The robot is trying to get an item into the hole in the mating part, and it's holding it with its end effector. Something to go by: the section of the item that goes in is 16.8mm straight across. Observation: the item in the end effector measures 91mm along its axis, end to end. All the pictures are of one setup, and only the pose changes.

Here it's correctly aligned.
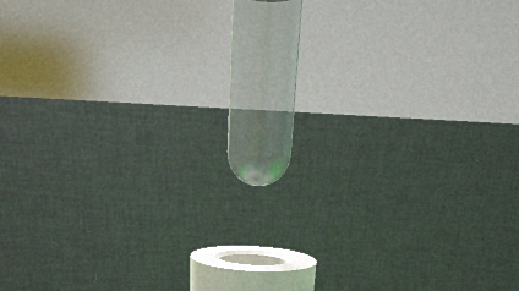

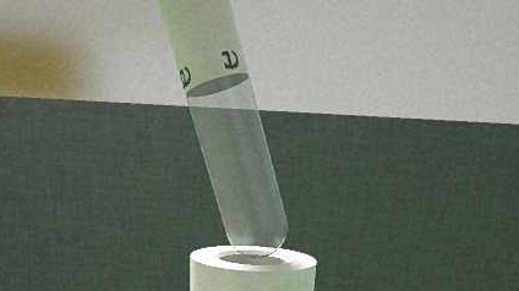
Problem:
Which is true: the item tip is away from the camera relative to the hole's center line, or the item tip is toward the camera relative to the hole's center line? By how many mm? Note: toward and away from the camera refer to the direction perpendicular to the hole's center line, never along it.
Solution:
toward, 1.4 mm

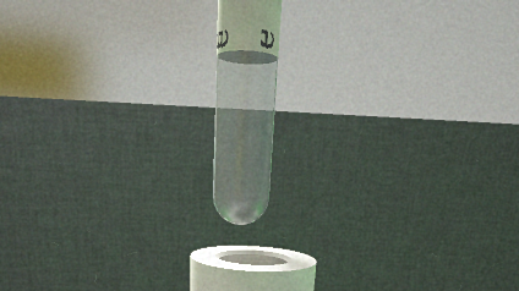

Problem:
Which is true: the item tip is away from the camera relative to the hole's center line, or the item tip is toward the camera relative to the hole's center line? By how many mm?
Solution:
away, 12.8 mm

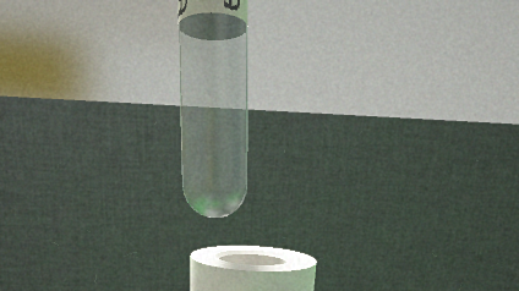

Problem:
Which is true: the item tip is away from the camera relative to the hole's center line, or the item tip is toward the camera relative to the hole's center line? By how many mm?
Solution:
toward, 5.7 mm

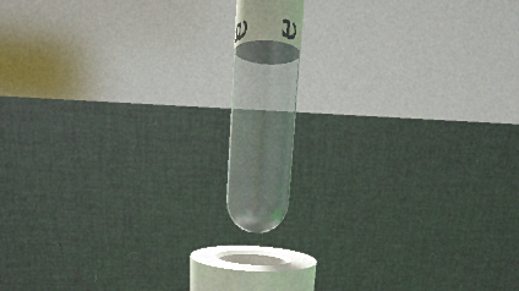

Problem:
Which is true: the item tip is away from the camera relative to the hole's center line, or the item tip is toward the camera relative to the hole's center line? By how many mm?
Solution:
toward, 1.9 mm

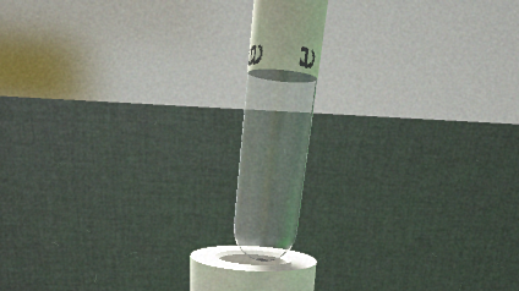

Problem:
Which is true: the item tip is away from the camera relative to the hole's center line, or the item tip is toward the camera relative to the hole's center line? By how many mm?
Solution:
toward, 4.9 mm

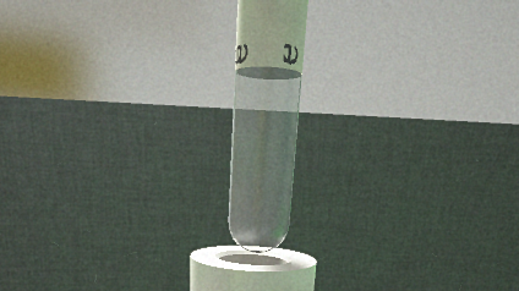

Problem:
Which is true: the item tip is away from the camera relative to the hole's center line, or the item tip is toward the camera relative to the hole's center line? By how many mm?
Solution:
0.0 mm

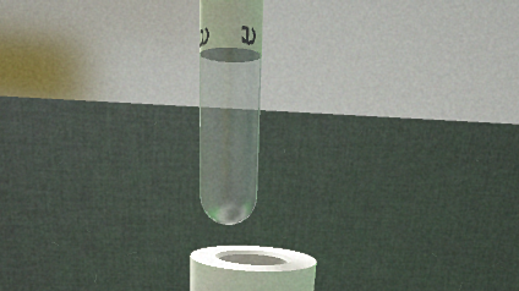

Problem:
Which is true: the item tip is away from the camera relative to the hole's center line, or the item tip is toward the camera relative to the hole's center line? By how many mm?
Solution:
away, 10.8 mm
